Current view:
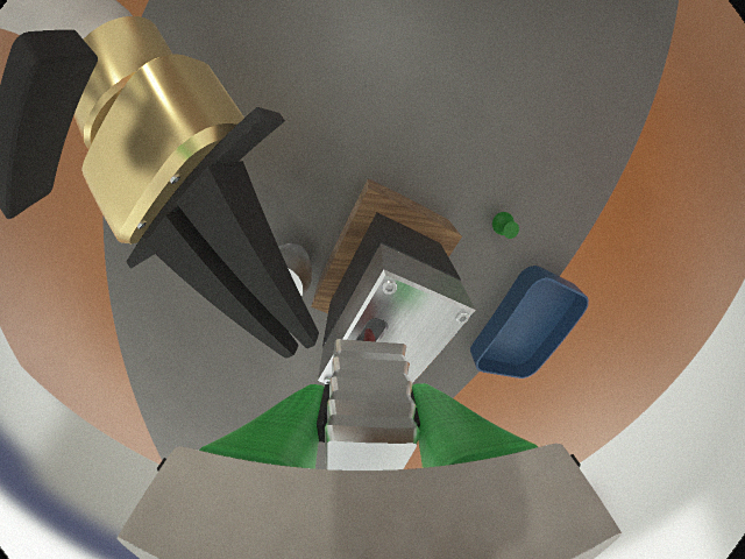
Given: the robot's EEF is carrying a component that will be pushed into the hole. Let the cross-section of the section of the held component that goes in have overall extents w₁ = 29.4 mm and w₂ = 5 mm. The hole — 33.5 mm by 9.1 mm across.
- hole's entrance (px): (365, 343)
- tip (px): (366, 343)
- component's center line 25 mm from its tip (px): (367, 383)
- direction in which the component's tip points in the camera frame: [-0.01, -0.51, 0.86]
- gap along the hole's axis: 1.9 mm
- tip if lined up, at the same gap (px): (365, 346)
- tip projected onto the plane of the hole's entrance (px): (366, 341)

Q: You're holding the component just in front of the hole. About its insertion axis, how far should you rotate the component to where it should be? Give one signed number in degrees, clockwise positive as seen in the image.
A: +20°

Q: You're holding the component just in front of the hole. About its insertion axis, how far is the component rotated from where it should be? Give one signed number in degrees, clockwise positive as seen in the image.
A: -20°

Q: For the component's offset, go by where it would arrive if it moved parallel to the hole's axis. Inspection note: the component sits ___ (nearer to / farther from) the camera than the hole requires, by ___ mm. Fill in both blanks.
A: Nearer to, 1.8 mm

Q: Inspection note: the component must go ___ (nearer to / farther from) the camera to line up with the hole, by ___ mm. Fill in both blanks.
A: Farther from, 1.8 mm

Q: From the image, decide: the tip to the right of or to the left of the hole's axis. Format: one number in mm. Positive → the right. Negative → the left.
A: 0.6

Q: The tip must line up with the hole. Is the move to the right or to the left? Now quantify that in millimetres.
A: 0.6 mm left

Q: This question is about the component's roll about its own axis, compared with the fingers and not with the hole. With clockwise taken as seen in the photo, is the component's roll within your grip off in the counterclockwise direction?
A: No

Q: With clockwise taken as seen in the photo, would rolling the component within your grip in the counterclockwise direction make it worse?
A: No

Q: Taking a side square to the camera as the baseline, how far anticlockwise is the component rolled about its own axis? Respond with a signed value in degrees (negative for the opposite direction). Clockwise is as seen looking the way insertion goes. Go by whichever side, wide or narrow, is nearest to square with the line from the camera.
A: -7
